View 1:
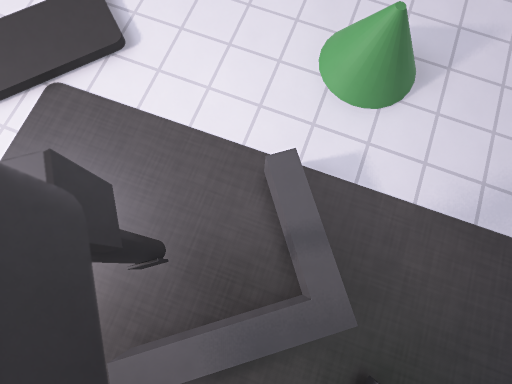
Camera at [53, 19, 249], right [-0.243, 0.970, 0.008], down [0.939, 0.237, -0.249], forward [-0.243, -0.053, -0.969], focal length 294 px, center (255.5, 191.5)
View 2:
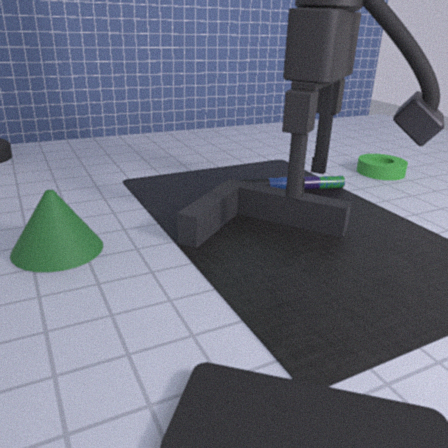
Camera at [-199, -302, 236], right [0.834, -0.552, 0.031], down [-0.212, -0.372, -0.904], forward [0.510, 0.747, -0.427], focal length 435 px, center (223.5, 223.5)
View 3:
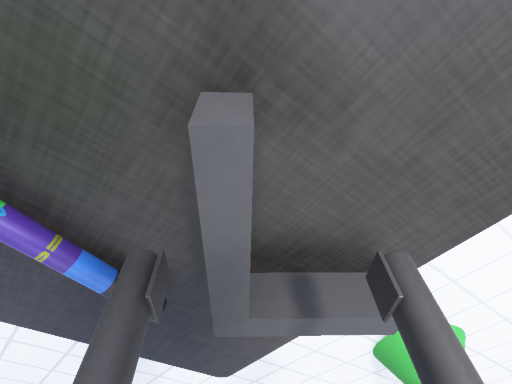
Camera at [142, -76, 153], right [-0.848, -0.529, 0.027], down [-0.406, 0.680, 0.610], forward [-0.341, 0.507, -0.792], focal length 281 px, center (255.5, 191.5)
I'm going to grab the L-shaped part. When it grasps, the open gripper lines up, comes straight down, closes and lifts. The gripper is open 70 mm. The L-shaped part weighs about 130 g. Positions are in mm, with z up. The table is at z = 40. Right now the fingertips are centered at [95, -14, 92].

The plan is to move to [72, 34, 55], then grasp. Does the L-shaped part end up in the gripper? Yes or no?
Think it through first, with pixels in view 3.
Open fingertips: [190, 270] and [315, 270]
Their height above the table: 15 mm
Way in: clear.
The fingers overlap it by 16 mm from their tips.
Width at the pads: 20 mm
Once gripped, the pads press on it head-on.
Weight: about 130 g
Center of mass: [270, 268], 22 mm horizontally from the middle of where it's gripped
The pads can hold that.
Answer: Yes

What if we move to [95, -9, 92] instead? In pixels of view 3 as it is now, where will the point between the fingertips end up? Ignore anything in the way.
[264, 269]

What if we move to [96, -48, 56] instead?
[313, 136]

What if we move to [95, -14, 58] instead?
[265, 200]
